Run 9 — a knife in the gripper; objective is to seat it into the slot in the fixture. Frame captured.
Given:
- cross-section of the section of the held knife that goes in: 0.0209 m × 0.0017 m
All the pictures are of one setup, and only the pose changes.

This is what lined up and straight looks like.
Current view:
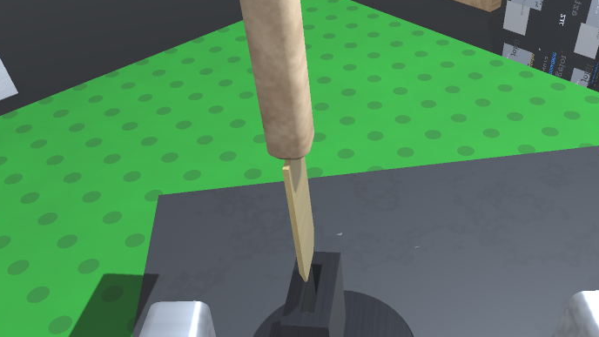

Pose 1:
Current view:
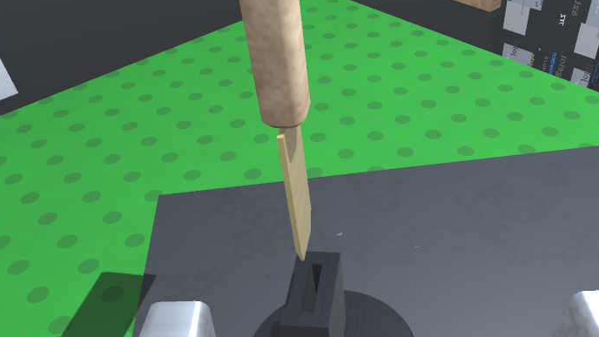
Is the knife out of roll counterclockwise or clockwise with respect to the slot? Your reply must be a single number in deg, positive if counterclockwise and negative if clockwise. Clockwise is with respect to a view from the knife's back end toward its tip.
0.0
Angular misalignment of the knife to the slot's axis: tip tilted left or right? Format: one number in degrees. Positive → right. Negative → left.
0.1
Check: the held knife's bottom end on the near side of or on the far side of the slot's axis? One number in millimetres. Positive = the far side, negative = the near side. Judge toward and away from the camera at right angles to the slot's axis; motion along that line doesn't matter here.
1
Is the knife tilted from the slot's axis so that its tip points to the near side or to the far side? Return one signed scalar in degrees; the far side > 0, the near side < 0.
-0.2
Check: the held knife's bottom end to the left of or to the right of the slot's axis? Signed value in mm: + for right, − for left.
0
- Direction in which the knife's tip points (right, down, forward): [0.04, 0.70, 0.71]

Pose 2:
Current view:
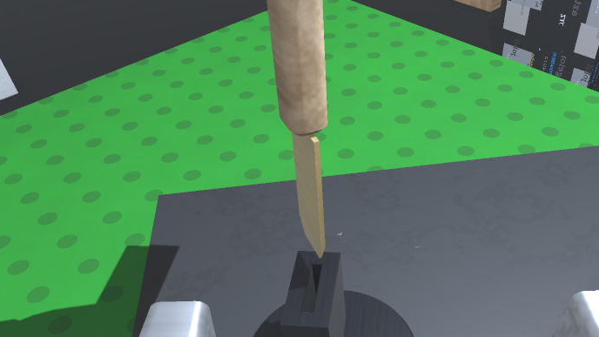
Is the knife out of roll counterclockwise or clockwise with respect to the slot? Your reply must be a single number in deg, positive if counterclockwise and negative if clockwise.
30.8
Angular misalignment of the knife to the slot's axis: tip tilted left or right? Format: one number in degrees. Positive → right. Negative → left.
-2.2
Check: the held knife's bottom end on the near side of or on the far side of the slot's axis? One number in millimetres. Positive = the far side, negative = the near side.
11
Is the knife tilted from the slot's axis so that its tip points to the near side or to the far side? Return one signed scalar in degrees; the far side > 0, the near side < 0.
-1.6
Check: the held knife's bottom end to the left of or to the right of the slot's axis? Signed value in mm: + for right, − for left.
2
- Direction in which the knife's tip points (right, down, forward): [0.01, 0.73, 0.69]

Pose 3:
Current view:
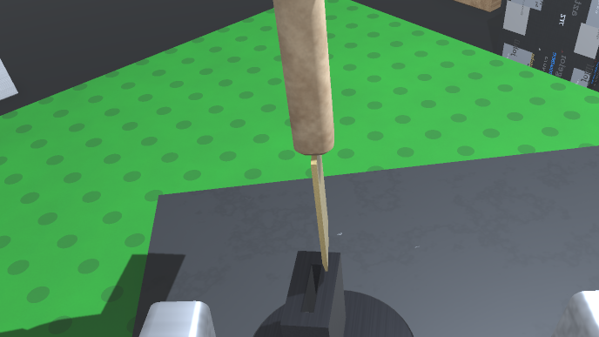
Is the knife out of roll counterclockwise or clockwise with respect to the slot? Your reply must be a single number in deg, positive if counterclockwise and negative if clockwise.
6.7
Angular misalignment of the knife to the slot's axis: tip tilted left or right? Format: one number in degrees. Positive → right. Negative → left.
0.0
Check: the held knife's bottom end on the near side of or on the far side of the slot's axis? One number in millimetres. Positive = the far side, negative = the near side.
9
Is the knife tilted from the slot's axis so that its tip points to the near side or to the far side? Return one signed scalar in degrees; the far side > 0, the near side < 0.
0.0
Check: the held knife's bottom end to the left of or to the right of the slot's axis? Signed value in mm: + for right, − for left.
7
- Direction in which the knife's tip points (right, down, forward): [0.04, 0.70, 0.71]

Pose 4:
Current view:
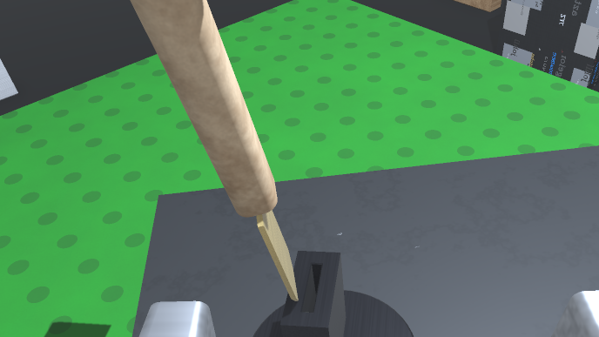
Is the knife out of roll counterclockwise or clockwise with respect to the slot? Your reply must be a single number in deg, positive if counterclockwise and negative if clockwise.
16.4
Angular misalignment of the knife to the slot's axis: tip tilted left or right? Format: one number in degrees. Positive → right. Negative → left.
6.9
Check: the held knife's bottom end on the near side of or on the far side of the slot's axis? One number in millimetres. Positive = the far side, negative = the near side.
1
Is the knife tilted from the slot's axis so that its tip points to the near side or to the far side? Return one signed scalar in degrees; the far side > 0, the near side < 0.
9.9
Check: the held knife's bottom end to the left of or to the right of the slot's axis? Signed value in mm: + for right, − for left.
-6
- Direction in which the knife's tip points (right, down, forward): [0.13, 0.55, 0.83]

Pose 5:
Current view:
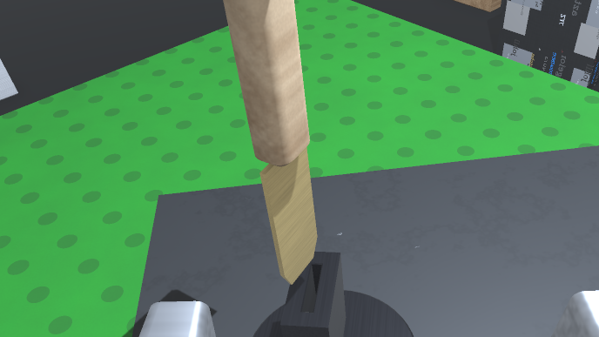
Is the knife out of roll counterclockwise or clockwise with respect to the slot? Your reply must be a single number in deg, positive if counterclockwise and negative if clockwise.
-22.7
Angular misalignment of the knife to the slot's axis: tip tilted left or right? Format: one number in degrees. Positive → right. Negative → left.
-0.1
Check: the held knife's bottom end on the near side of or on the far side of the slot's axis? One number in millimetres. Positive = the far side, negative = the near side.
-1
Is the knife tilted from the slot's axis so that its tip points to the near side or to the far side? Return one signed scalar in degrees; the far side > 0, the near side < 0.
0.9
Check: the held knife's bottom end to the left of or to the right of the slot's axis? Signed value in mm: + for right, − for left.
-3
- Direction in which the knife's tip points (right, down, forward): [0.04, 0.69, 0.72]

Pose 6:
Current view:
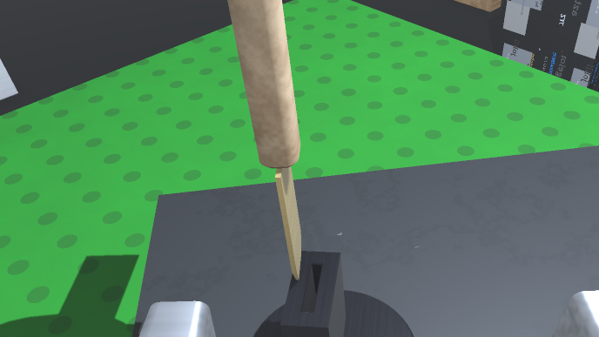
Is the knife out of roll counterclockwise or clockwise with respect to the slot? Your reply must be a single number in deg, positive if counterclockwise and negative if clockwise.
5.6
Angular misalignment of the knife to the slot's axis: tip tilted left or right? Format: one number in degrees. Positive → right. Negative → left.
0.0
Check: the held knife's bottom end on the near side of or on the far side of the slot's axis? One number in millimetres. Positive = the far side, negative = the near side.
11
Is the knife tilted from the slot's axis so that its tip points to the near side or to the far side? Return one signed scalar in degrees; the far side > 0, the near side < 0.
0.0
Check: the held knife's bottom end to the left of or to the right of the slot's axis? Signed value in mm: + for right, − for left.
-4
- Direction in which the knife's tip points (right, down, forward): [0.04, 0.70, 0.71]

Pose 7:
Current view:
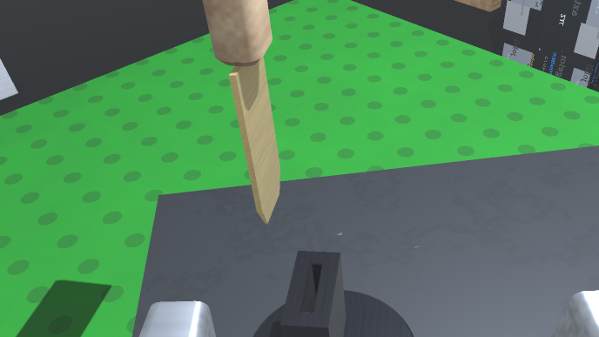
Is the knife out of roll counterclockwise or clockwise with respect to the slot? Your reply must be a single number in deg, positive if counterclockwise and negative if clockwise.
-3.5
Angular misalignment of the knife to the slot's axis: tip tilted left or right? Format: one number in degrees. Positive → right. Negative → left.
-0.7
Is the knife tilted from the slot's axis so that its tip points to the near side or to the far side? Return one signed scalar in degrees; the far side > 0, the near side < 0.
0.2
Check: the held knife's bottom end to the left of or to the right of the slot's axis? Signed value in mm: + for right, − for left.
-9
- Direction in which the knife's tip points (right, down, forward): [0.03, 0.70, 0.71]
